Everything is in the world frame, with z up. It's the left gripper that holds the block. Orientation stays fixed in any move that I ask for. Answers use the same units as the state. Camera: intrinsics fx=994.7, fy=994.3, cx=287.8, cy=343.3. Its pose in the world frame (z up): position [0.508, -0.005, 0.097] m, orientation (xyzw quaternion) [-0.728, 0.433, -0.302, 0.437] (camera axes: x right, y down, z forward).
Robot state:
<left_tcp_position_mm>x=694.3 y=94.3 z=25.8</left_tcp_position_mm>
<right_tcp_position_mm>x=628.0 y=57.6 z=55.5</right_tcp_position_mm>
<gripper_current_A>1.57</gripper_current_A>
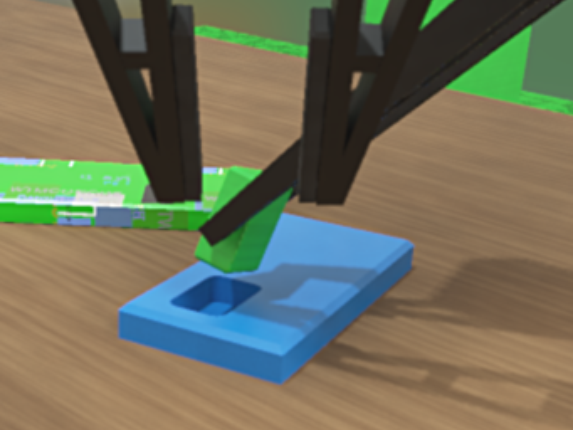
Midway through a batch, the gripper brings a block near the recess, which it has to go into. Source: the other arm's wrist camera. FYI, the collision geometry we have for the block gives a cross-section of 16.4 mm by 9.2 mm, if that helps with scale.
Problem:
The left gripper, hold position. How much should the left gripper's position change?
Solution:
x=0.0 y=0.0 z=0.0
